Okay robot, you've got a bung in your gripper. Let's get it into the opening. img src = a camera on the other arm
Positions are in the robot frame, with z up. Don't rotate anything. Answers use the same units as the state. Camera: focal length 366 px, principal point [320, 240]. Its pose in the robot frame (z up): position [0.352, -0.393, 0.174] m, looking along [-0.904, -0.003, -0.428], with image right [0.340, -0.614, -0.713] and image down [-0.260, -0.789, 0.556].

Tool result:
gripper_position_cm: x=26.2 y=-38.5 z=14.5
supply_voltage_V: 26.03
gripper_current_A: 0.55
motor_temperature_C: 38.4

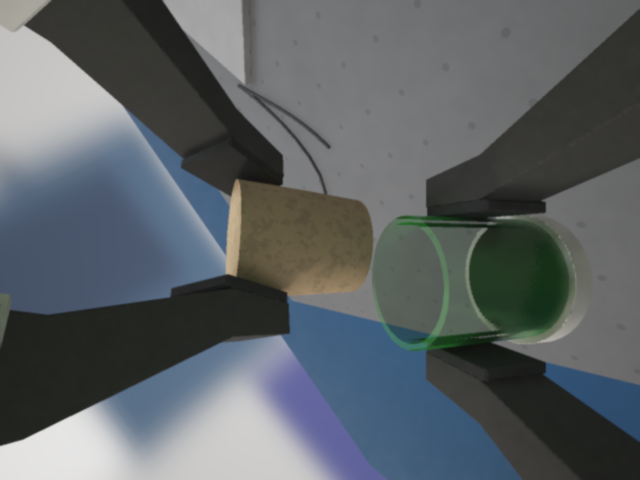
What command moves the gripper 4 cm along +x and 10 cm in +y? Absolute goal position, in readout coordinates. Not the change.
x=30.2 y=-28.5 z=14.5
